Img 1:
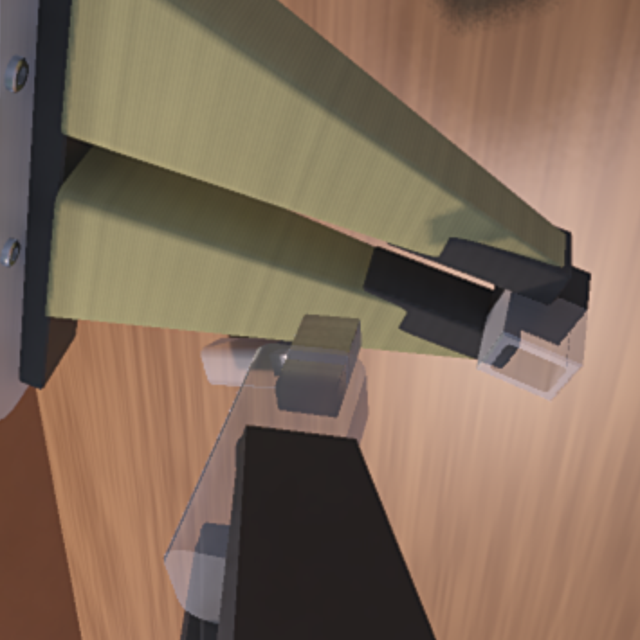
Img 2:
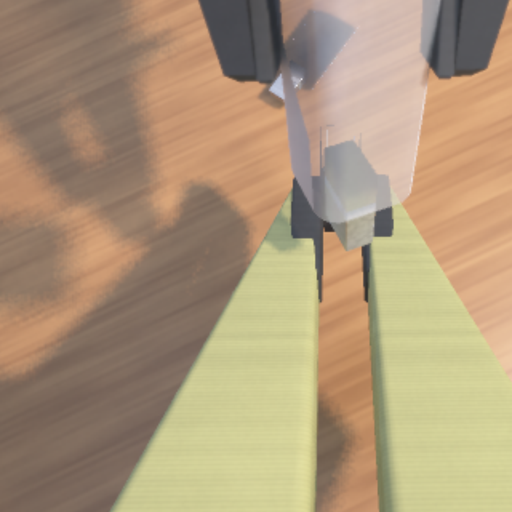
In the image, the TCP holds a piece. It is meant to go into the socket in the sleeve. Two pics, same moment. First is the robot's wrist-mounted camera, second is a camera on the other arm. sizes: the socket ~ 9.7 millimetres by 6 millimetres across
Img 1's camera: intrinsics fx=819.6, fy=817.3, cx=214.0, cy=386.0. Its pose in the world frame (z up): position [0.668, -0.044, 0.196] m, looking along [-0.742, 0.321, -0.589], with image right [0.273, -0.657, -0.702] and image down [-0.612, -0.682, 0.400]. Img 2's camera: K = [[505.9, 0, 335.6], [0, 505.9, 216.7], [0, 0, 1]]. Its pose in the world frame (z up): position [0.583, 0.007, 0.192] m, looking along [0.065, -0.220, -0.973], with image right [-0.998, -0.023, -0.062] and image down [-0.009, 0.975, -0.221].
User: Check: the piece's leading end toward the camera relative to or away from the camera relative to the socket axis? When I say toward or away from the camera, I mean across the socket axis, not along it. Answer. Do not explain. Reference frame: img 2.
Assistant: toward
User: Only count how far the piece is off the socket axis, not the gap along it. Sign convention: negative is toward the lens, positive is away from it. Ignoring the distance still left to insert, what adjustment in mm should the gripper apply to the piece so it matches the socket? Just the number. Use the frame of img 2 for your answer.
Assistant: 29.7
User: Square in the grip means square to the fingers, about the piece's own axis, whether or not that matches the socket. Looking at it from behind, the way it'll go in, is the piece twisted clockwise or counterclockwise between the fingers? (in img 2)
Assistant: counterclockwise
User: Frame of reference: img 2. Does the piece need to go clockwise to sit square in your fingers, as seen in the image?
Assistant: Yes
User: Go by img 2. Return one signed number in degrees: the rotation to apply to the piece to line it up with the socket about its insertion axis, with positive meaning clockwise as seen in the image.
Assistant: 23
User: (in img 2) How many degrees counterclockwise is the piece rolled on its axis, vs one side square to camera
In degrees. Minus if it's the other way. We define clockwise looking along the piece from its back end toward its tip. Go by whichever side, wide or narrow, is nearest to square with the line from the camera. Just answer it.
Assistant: 26
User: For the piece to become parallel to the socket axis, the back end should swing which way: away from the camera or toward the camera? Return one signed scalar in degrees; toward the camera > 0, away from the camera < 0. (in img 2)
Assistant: 2
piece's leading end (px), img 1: (333, 328)
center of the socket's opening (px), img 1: (527, 368)
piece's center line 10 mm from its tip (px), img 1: (316, 373)
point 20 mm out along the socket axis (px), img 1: (512, 464)
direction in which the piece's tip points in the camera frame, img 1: [0.33, -0.69, 0.64]
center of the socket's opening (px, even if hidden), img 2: (340, 143)
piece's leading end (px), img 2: (348, 229)
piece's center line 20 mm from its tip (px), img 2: (350, 140)
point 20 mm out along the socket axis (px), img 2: (339, 64)
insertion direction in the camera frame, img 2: [0.02, 0.62, 0.78]
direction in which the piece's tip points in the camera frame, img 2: [0.01, 0.64, 0.76]
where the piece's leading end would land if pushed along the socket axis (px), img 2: (348, 255)
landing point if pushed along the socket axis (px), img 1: (346, 297)
